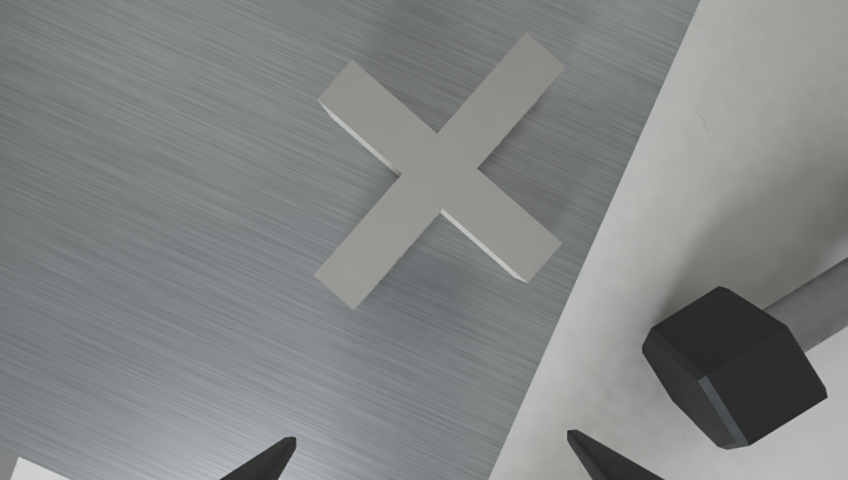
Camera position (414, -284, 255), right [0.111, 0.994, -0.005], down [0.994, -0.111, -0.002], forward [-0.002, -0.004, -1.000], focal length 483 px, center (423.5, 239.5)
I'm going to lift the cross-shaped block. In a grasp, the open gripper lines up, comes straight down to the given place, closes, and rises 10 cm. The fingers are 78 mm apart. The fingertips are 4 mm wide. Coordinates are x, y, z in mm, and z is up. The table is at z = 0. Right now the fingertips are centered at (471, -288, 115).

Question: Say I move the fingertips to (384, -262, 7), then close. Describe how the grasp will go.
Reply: It's held firmly, and lifts cleanly.
